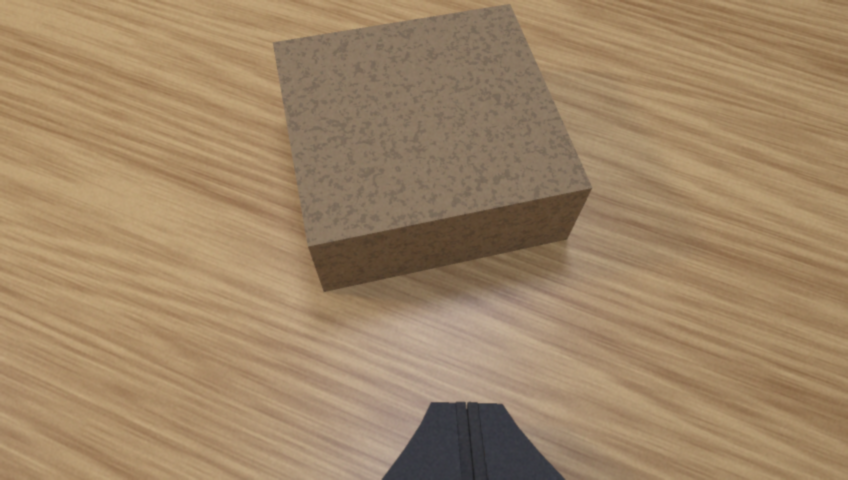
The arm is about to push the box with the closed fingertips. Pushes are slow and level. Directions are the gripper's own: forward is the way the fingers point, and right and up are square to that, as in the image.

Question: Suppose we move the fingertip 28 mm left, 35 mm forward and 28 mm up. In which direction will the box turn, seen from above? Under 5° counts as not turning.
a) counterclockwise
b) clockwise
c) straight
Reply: b

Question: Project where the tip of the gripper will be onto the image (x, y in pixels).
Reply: [349, 230]

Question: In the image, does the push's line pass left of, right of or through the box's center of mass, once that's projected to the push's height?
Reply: Left of it

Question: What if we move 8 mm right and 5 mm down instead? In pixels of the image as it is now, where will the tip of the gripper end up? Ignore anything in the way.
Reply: [499, 439]

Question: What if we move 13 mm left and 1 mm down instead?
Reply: [401, 422]
